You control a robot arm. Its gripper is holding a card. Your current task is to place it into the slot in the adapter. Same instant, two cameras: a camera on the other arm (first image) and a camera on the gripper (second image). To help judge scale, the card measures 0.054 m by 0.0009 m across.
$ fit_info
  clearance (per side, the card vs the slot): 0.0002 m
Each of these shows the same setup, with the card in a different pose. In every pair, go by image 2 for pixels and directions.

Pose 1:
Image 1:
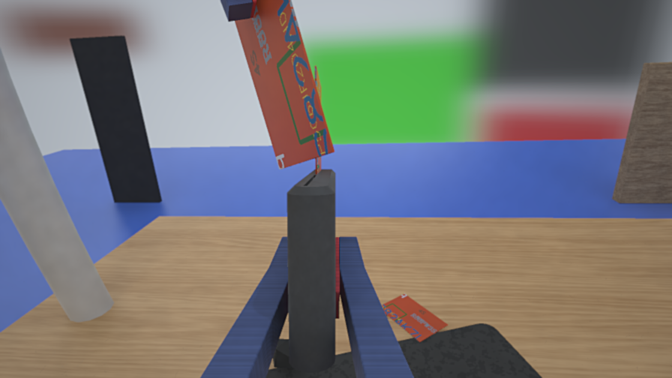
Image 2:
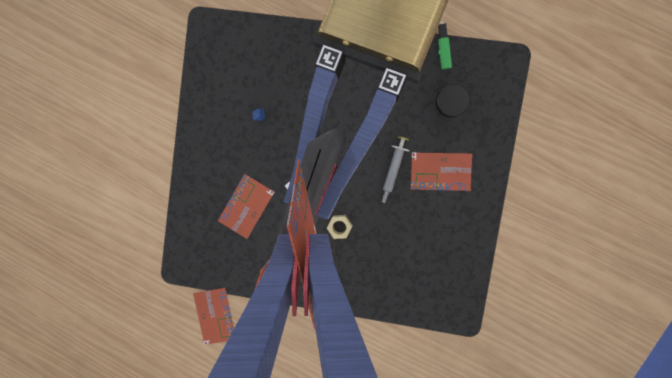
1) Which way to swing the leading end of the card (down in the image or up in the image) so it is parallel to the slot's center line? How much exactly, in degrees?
Down, 6°
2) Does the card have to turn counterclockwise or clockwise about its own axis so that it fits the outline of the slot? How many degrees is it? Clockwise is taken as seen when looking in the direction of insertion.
Clockwise, 29°
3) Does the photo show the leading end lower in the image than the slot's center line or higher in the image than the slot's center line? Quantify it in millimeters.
Lower, 5.5 mm
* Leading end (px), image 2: (307, 198)
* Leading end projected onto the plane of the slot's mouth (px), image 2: (310, 195)

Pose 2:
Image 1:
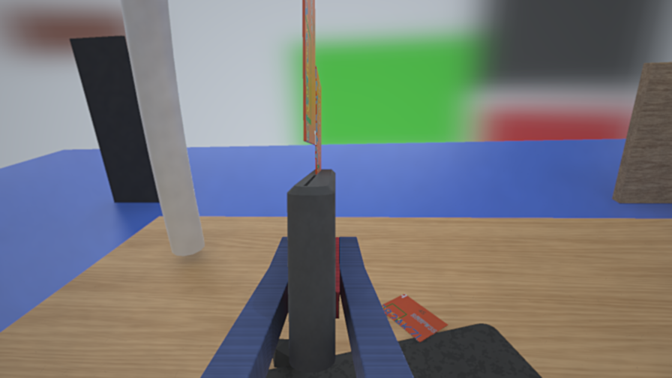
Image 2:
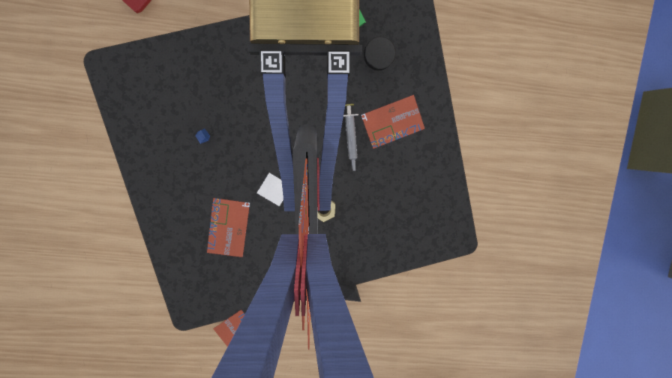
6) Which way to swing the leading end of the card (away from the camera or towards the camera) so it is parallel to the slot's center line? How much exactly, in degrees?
0°
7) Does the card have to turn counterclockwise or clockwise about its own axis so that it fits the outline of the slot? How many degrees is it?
0°
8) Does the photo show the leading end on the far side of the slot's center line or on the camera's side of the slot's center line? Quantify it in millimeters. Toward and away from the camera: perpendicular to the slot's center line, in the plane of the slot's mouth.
0.0 mm
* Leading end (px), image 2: (307, 198)
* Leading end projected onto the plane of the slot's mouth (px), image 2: (307, 190)
